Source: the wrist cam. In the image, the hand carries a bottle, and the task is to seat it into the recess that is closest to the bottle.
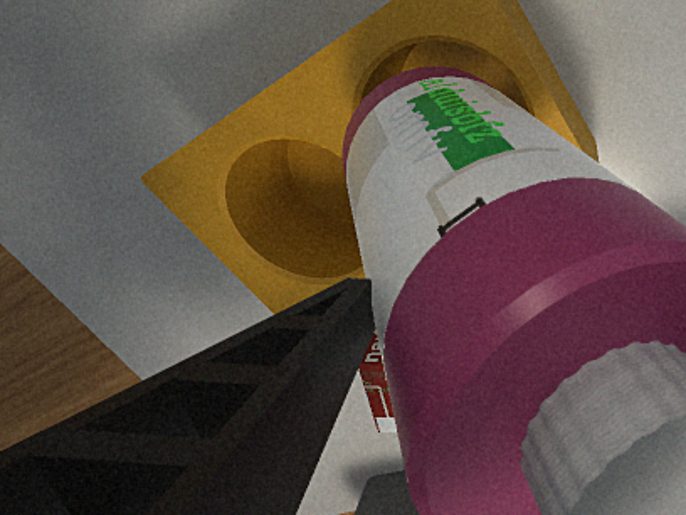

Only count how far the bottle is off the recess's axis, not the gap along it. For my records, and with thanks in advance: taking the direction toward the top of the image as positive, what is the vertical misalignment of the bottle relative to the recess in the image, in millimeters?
-2.9 mm
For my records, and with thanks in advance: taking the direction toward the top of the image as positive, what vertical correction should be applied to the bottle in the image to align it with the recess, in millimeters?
+2.9 mm
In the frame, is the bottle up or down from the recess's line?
It's down from the line in the frame.
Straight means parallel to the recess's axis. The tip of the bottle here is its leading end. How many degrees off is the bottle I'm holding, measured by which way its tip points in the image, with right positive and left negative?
-27°
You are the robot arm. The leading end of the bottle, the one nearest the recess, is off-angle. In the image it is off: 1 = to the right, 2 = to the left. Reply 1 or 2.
2
